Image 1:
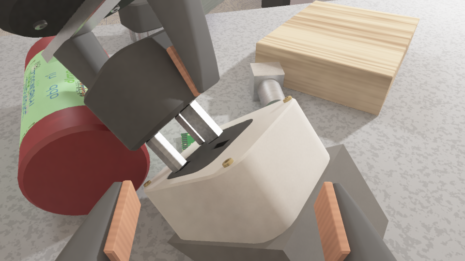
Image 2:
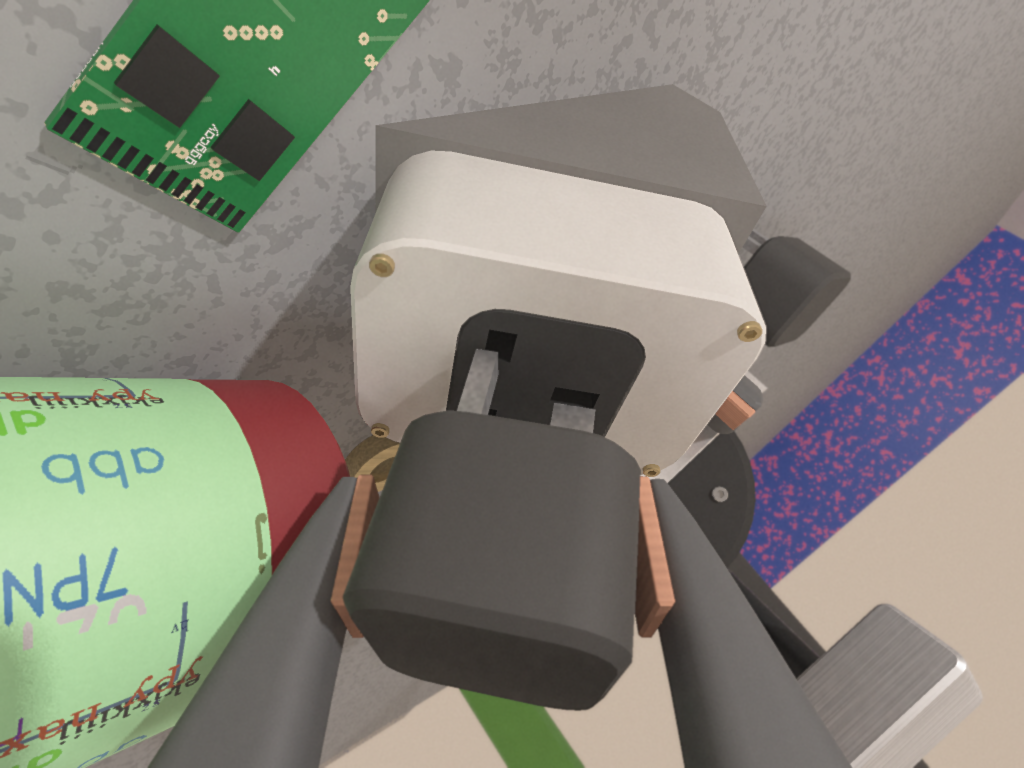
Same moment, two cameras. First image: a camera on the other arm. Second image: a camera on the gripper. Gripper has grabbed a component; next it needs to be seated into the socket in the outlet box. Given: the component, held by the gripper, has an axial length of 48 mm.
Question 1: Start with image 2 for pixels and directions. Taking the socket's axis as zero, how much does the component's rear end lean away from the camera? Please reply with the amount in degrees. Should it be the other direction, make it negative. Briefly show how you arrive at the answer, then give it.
Tip at (536, 404)
30 mm back along its center line: (507, 548)
If it were straight, that would be at (532, 548)
The difference has a component of 3.1 px farther from the camera
At about 2.72 px/mm, that's 3.1 / 2.72 = 1.1 mm
Its rear end leans asin(1.1 / 30) = 2° that way, so its tip points closer to the camera
Answer: 2
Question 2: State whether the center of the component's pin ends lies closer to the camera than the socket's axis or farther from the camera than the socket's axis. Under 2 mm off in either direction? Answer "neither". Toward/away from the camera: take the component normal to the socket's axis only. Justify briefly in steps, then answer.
Image 2: tip at (536, 404), socket at (537, 392)
Image 1: tip at (205, 145), socket at (209, 148)
Let g be the gap along the axis, d the offset away from image 2's camera, and s the offset to the right in image 2
s ≈ -0.2 mm
In image 2 it looks 2.3 mm out along the axis: 0.76 g + 0.65 d = 2.3
In image 1 it looks 2.1 mm out along the axis: 0.98 g - 0.15 d - 0.14 s = 2.1
Solving: g = 2.3 mm, d = 0.9 mm
Answer: neither
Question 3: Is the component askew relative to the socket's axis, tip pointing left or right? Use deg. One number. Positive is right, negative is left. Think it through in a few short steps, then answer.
Tip at (536, 404)
30 mm back along its center line: (507, 548)
If it were straight, that would be at (532, 548)
The difference has a component of 25.6 px left
At about 6.17 px/mm, that's 25.6 / 6.17 = 4.1 mm
Its rear end leans asin(4.1 / 30) = 8° that way, so its tip points right
Answer: 8
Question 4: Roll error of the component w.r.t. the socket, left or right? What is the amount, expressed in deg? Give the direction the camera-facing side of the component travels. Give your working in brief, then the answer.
Across its tip, its midline runs from (479, 395) to (594, 413)
Matched to the socket, that would run from (479, 389) to (592, 419)
So it's rolled about 9° left
Answer: 9° left
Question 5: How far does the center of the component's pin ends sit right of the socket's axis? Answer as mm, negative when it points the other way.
-0.2
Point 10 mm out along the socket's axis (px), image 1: (197, 130)
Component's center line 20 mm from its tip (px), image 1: (174, 111)
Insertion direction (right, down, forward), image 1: [0.55, 0.81, 0.20]
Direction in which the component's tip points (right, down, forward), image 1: [0.66, 0.74, 0.15]
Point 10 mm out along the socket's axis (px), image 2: (536, 433)
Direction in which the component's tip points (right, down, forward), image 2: [0.18, -0.76, 0.62]
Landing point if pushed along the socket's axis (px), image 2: (536, 395)
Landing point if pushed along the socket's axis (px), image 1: (208, 149)
